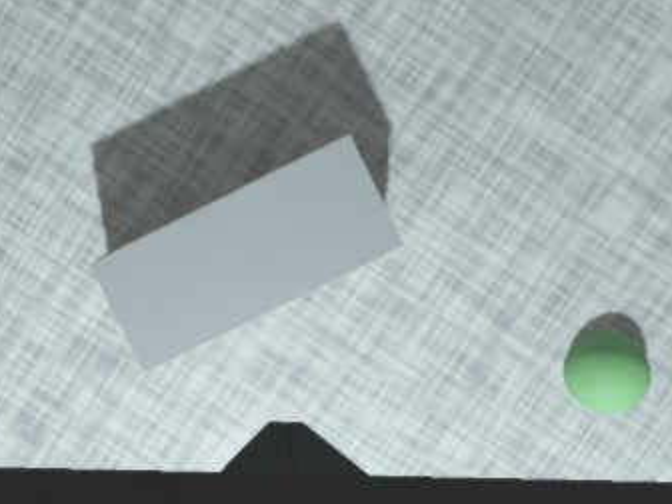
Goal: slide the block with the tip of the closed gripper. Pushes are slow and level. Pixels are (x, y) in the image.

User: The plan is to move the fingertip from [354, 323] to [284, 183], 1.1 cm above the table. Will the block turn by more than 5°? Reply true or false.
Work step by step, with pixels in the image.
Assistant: In the image, it goes mostly up.
The center of mass is at [245, 248].
The push's line passes right of the center of mass.
Pushing up, right of the center of mass, turns it counterclockwise.
Answer: true
